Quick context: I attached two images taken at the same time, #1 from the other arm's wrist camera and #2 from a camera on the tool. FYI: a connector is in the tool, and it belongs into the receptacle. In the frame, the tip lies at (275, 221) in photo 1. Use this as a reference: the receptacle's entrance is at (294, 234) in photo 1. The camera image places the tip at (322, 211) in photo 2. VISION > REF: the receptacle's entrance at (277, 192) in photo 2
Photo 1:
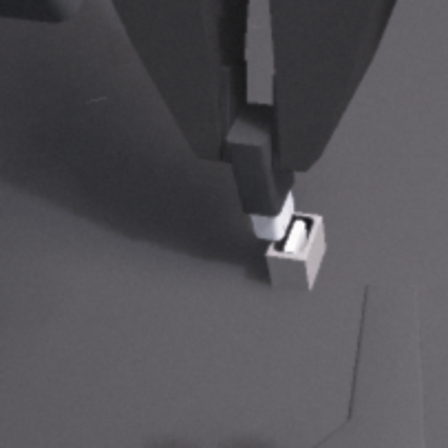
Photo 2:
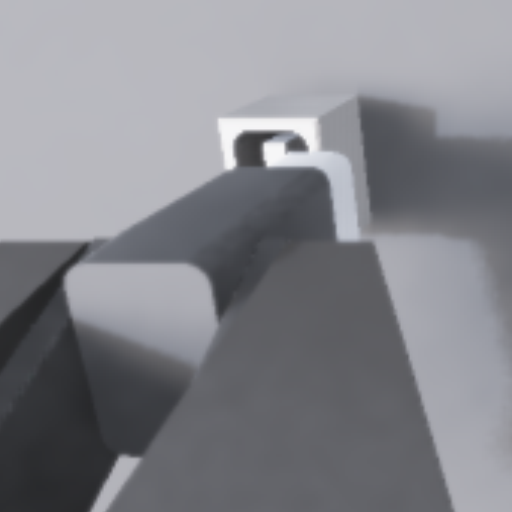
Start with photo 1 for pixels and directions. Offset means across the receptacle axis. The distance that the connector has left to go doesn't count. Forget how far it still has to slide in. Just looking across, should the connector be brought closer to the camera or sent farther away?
closer
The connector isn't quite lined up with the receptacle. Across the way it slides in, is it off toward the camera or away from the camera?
away
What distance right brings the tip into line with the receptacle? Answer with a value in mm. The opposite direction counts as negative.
4
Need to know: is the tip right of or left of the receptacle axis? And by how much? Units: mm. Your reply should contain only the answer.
4 mm left
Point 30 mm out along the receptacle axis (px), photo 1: (280, 148)
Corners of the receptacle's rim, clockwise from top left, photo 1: (287, 213), (316, 217), (301, 255), (271, 251)
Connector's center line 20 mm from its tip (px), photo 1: (263, 166)
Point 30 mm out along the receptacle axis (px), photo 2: (114, 311)
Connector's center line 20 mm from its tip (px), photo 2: (241, 285)
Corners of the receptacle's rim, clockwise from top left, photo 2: (229, 129), (306, 129), (323, 251), (249, 251)
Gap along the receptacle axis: 2 mm
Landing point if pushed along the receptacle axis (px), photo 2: (329, 205)
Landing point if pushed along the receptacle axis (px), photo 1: (276, 227)
